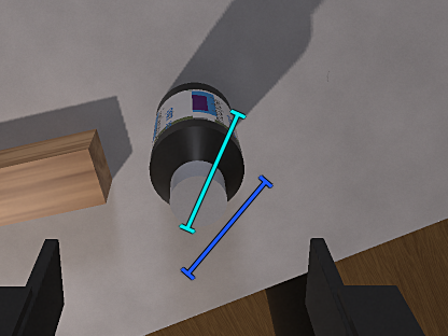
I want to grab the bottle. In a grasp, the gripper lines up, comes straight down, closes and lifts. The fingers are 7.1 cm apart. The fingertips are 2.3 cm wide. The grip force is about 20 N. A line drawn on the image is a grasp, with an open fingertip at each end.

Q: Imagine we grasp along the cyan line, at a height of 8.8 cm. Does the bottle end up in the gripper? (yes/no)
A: yes
